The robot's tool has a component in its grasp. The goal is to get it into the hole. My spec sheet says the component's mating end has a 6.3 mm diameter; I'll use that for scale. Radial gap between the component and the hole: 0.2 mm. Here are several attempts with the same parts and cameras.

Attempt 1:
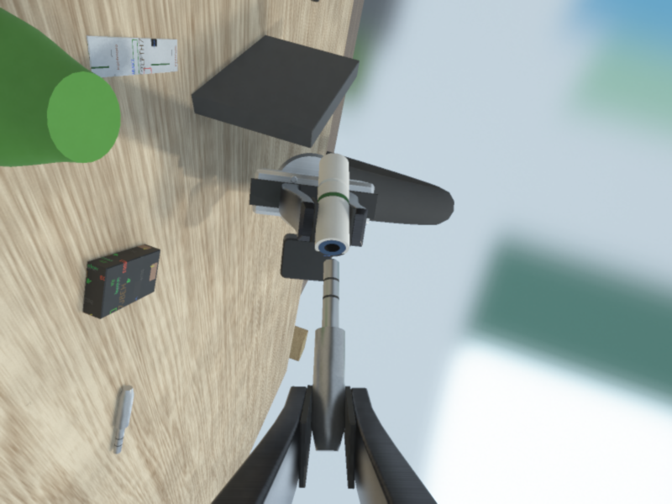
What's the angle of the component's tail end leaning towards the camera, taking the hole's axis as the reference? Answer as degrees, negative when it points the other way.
0
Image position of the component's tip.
[331, 261]
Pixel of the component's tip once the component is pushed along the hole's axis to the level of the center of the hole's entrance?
[332, 247]
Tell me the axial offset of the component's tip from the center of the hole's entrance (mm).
7

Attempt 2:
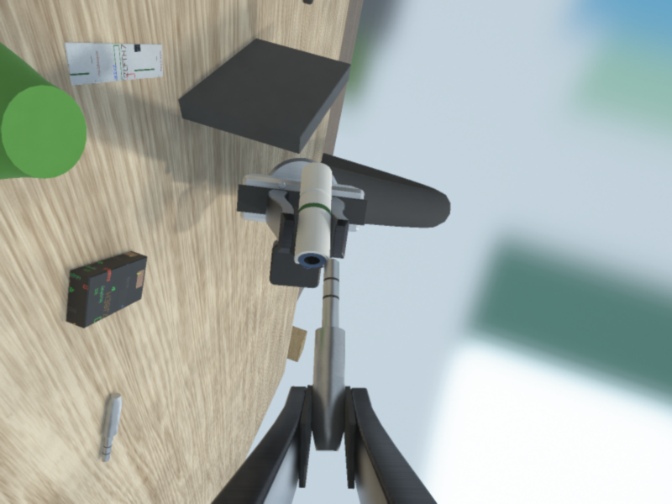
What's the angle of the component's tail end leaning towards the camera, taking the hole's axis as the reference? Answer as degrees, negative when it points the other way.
0
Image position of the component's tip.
[331, 261]
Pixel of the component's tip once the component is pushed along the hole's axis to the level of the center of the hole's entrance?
[331, 261]
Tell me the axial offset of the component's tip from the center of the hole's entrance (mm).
0
